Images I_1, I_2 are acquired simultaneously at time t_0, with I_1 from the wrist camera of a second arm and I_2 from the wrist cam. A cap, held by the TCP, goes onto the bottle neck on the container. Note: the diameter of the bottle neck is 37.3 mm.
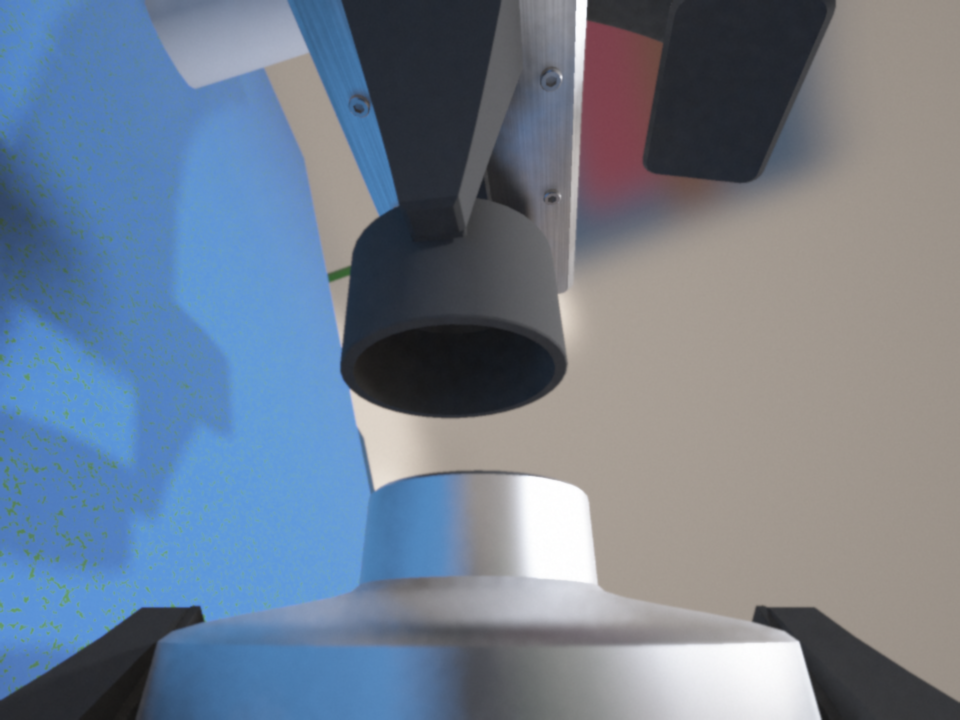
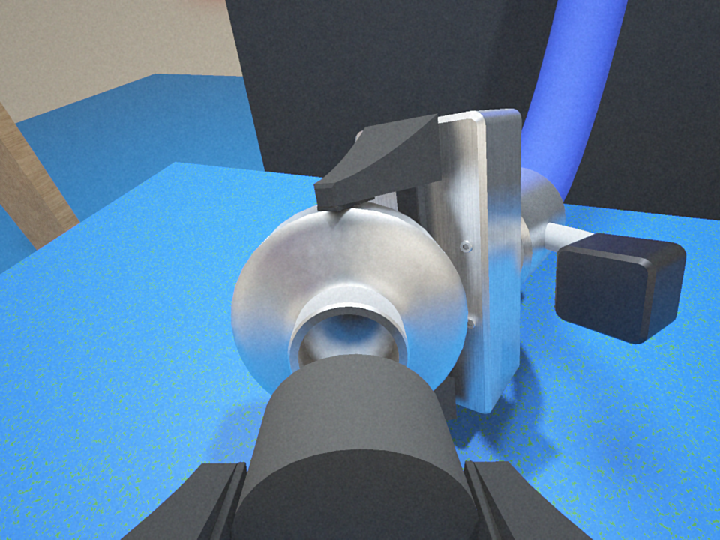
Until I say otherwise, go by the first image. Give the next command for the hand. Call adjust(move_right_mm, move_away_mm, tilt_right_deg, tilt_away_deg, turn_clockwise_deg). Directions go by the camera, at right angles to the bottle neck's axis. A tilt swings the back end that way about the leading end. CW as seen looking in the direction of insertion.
adjust(4.5, 0.8, 2, 1, 0)
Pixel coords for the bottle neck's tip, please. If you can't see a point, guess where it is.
(478, 500)
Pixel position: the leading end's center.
(455, 377)
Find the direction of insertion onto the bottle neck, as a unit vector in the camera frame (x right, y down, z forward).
[0.00, 0.87, -0.49]
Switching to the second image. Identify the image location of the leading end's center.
(353, 428)
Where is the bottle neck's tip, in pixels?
(348, 359)
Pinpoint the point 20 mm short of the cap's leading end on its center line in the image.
(355, 508)
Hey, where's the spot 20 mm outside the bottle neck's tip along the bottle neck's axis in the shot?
(347, 404)
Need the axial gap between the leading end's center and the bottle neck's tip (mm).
24 mm
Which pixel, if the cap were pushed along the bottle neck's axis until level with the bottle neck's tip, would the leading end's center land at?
(353, 371)
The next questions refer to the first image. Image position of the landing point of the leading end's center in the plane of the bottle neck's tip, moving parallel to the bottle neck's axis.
(452, 499)
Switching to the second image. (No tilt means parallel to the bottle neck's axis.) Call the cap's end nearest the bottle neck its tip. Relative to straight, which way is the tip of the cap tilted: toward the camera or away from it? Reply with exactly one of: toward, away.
toward
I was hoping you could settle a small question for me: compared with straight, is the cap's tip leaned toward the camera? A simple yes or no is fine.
Yes
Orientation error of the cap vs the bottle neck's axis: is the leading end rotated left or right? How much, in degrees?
Left, 2°
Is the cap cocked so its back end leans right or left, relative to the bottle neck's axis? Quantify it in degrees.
Right, 2°
